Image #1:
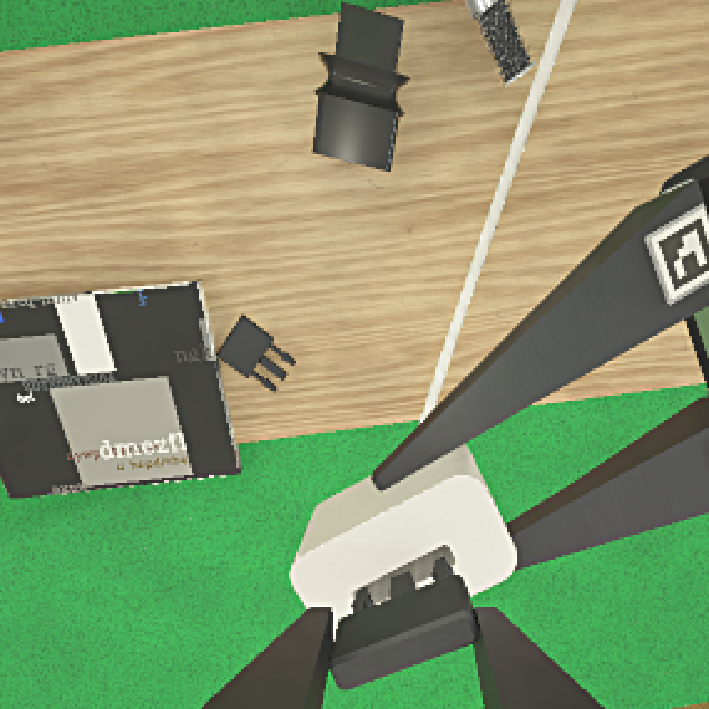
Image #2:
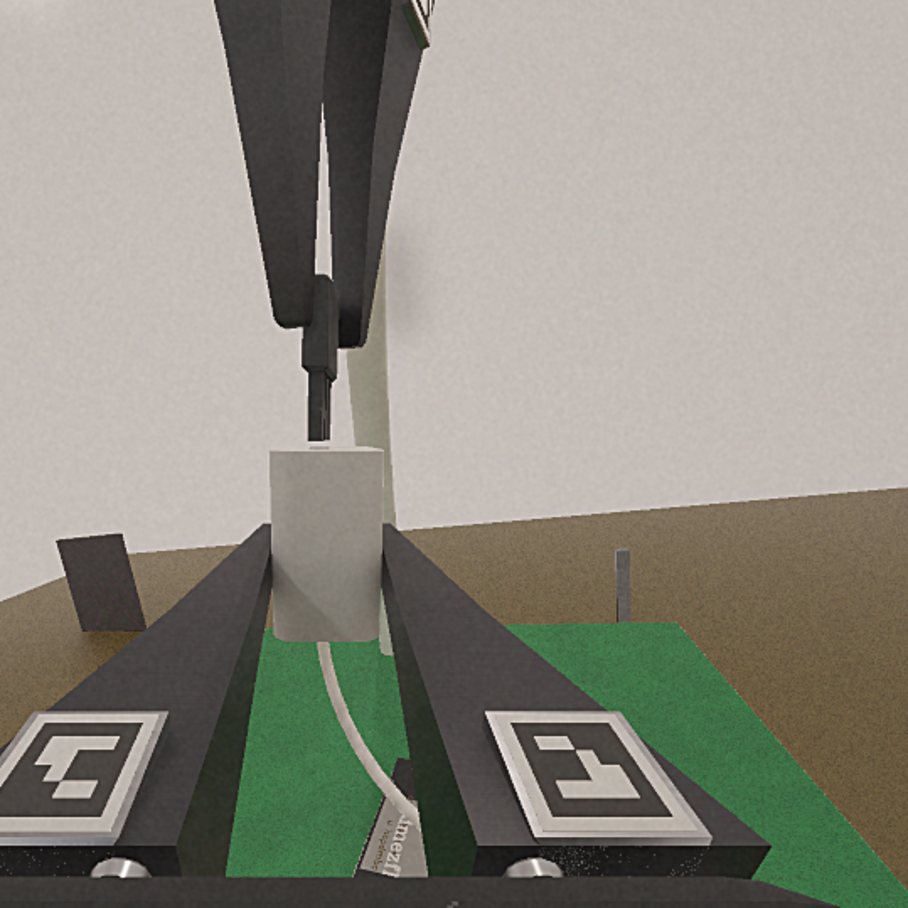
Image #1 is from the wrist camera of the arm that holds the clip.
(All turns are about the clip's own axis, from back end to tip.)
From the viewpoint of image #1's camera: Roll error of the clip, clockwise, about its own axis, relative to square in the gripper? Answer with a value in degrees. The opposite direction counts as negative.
-23
